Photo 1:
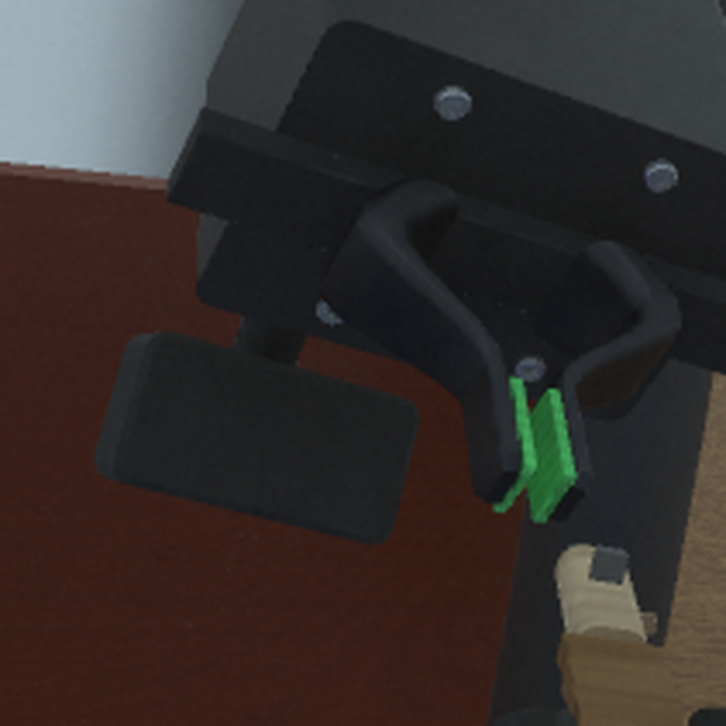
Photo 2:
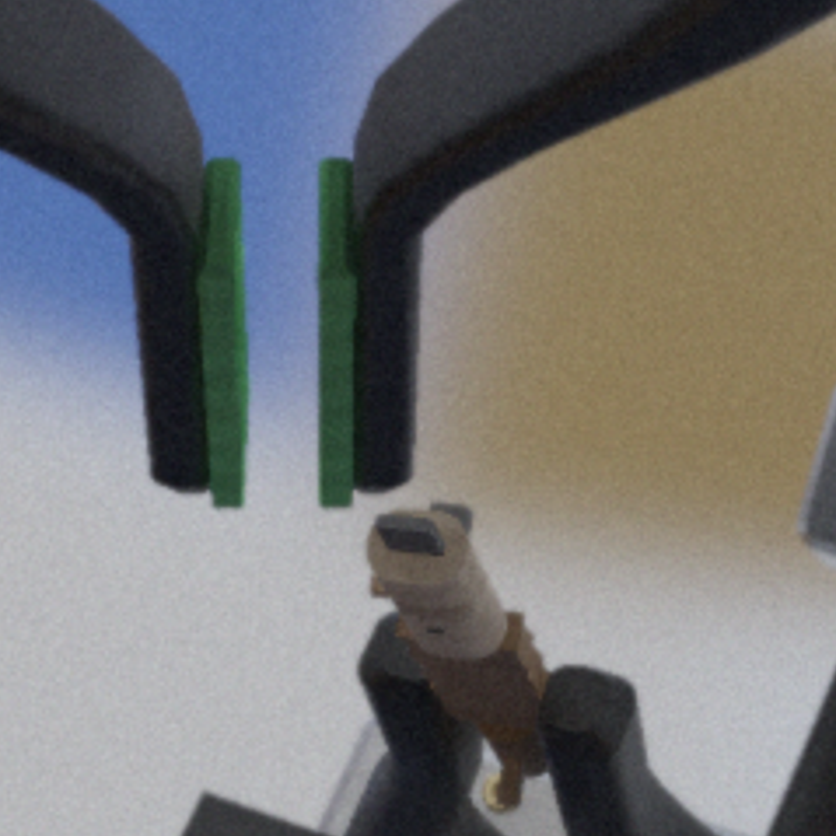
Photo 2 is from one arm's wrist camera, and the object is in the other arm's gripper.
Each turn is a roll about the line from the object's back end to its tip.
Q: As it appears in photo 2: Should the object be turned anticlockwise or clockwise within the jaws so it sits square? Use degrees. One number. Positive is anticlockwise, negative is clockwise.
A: -10
